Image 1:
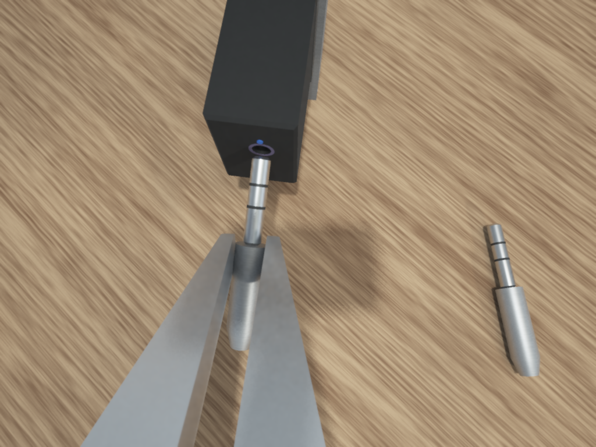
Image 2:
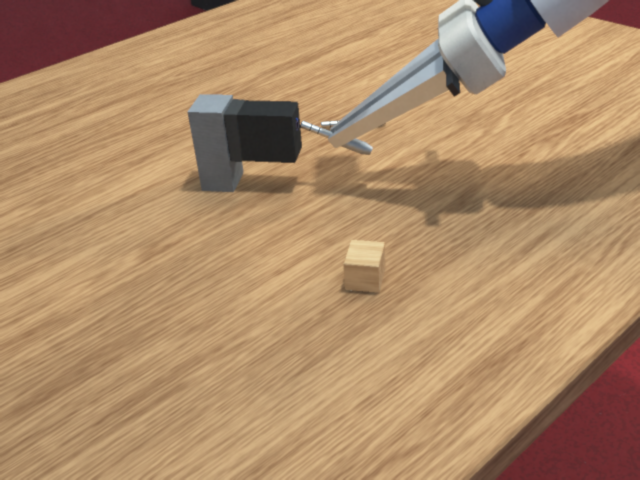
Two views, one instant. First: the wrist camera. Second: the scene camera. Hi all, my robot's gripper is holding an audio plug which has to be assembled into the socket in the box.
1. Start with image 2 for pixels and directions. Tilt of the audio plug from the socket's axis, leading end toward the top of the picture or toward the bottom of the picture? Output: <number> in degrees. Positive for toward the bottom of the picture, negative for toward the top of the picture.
-19
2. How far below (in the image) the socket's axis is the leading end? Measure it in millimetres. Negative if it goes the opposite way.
-2
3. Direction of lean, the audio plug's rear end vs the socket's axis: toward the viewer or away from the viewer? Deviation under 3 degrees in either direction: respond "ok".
Away
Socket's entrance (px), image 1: (261, 149)
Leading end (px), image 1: (261, 156)
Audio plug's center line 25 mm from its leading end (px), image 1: (253, 230)
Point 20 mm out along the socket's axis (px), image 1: (252, 205)
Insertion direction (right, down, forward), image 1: [0.12, -0.96, 0.27]
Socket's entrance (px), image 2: (297, 125)
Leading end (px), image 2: (300, 123)
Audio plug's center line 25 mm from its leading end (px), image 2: (327, 134)
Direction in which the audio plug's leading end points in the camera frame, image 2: [-0.93, -0.36, -0.05]
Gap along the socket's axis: 3 mm
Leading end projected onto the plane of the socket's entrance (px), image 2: (297, 123)
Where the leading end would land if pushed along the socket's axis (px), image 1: (263, 148)
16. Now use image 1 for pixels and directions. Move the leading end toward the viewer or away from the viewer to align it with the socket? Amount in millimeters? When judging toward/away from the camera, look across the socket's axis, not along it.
2 mm away
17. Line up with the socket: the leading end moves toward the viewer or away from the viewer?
Away
